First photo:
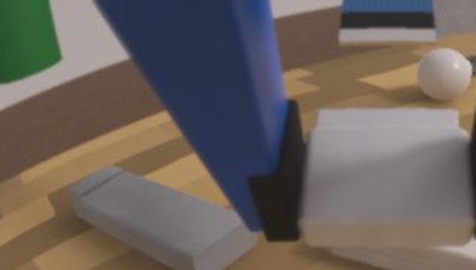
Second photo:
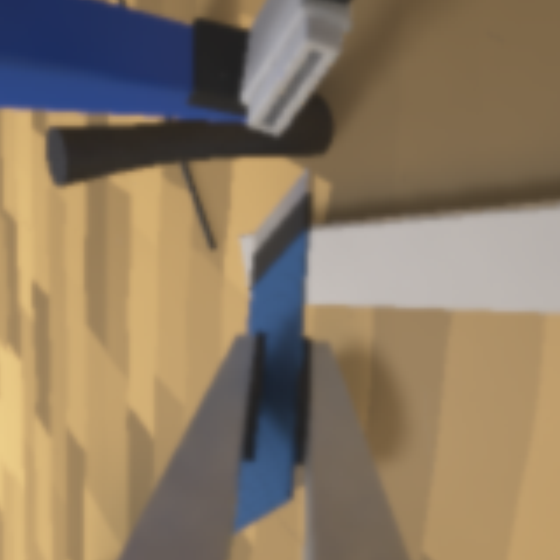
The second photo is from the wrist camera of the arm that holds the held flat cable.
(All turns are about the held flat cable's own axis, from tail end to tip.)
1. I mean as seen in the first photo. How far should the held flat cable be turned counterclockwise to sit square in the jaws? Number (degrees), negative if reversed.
-21
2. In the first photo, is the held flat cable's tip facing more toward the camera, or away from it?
toward
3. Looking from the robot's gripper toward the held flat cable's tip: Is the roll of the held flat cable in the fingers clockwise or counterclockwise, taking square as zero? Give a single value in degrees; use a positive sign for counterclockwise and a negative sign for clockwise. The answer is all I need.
-21
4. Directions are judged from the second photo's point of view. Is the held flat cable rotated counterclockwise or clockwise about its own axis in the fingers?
clockwise
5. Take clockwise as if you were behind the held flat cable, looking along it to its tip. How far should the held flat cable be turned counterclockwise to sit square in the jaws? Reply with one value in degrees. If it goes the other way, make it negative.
21
